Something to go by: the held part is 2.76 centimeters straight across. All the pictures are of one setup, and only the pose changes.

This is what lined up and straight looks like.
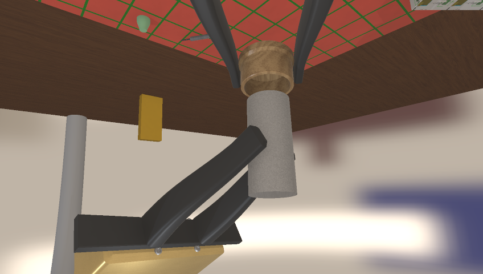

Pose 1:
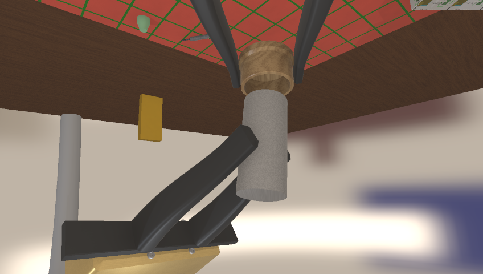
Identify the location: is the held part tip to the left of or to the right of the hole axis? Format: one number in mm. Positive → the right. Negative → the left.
-1.4
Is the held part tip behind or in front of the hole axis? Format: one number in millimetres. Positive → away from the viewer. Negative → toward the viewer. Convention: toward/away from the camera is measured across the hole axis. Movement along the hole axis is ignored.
-1.9

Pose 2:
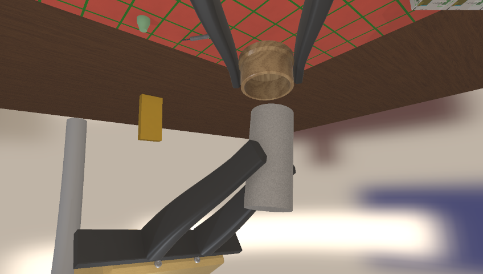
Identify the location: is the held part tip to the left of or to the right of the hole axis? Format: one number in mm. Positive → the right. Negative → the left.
+2.3
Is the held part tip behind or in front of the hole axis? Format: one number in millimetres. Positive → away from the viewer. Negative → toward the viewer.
+3.2

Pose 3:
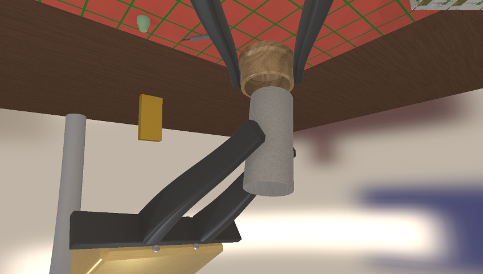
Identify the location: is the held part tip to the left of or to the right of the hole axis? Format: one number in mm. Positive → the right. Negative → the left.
+2.4
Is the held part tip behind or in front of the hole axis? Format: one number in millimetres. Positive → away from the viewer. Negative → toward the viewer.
+0.9

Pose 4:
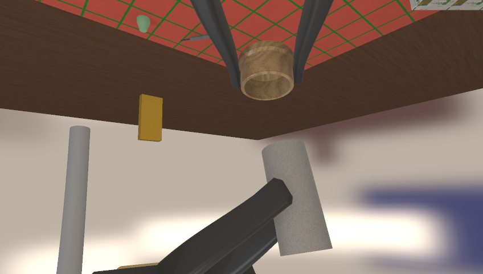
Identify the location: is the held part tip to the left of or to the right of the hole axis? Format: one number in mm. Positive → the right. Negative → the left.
+7.8
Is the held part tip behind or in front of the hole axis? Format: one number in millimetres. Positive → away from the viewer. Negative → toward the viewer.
+8.0

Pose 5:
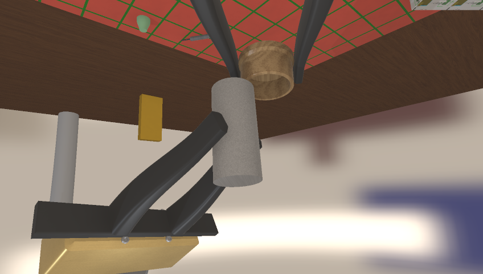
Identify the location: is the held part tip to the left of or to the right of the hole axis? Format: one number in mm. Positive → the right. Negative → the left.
-22.7
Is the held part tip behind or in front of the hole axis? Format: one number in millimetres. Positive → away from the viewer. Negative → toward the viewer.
-3.8

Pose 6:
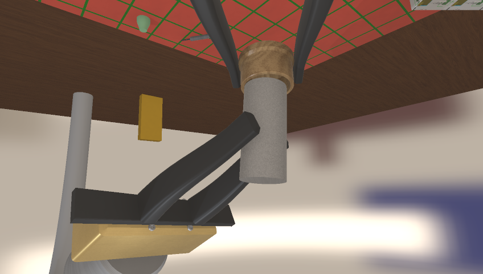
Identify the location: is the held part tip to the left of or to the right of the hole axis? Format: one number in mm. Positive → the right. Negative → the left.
-1.3
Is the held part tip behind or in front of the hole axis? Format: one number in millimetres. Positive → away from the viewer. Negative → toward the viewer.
-2.5

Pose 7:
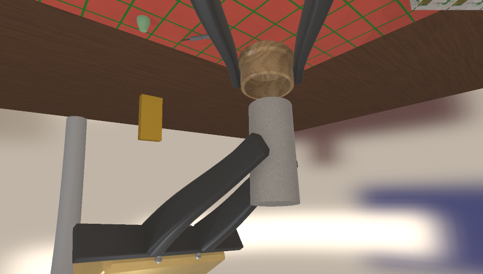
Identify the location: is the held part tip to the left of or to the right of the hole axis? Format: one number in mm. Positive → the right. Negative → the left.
+1.2
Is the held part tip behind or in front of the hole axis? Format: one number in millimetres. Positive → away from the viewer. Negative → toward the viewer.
-0.8
